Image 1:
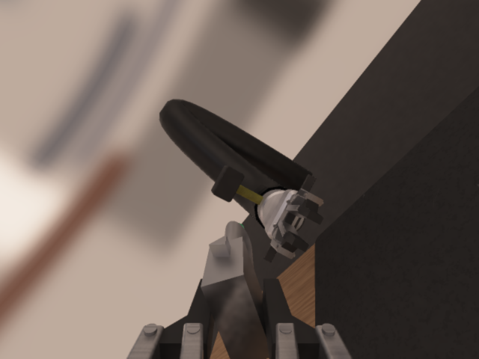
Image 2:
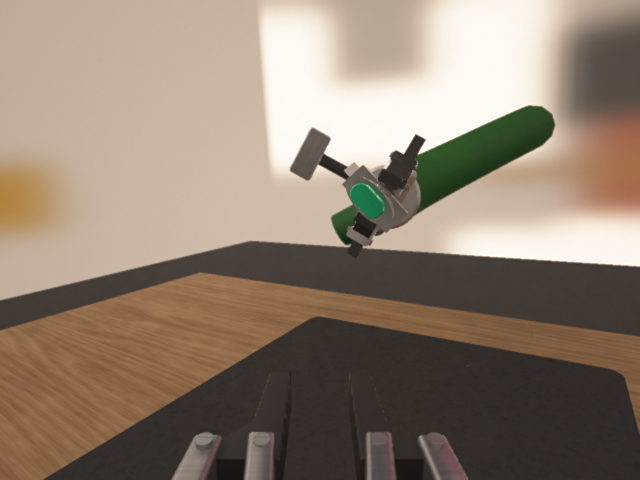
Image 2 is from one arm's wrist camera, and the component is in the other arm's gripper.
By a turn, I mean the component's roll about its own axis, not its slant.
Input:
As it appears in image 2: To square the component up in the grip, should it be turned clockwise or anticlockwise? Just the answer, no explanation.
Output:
Anticlockwise

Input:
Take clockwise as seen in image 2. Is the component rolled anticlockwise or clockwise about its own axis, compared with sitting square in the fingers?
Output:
Clockwise
